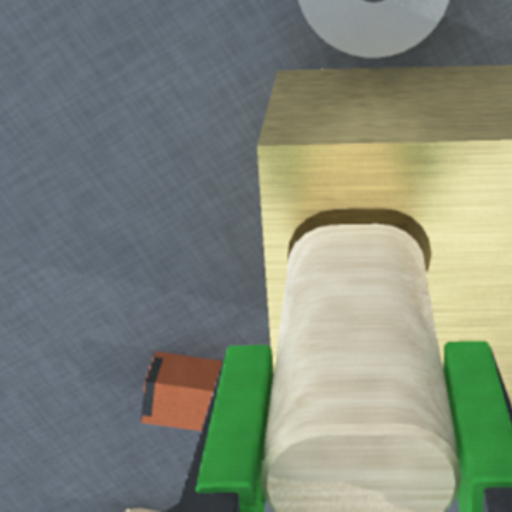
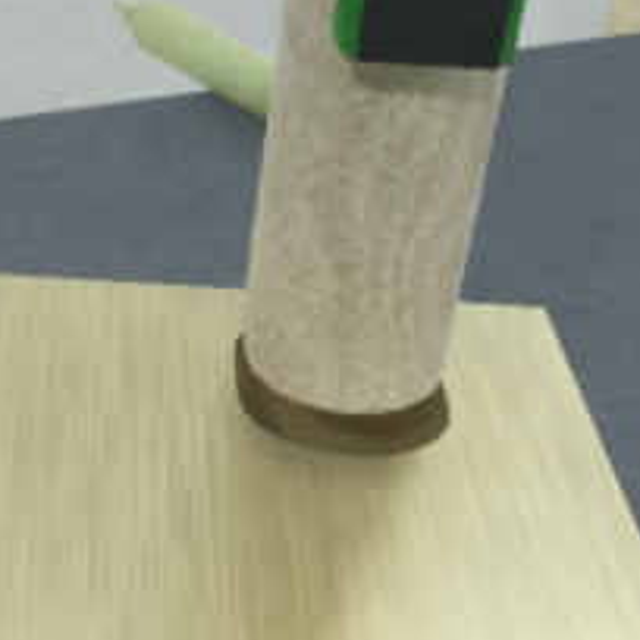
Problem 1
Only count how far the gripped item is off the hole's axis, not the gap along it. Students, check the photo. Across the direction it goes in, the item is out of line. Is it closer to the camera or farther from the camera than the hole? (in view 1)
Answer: Farther
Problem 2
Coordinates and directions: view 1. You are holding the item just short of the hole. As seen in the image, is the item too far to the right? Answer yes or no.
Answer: No
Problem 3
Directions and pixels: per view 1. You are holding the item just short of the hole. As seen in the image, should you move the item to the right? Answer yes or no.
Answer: Yes
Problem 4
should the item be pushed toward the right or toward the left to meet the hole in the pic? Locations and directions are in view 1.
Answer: toward the right
